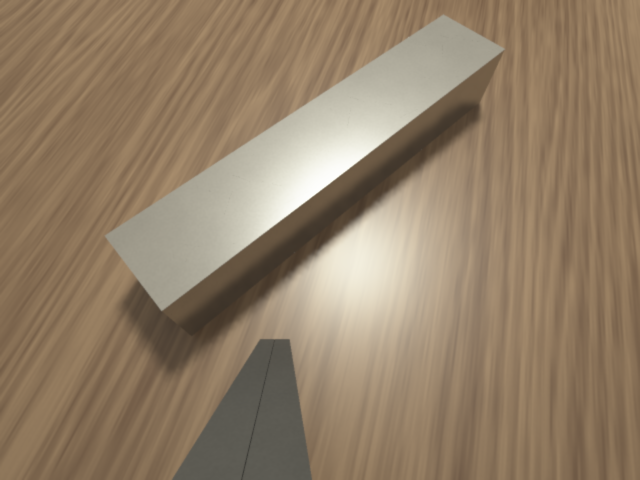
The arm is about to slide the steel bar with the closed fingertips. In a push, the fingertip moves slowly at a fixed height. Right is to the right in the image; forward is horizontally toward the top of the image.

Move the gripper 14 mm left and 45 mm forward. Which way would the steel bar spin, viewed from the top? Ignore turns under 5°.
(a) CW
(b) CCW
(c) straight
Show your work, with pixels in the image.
The push goes from [275, 347] to [245, 228].
In the image, it goes mostly up.
The center of mass is at [334, 154]. Projected to the push's height, it's at [333, 164].
The push's line passes left of the center of mass.
Pushing up, left of the center of mass, turns it clockwise.
Answer: a
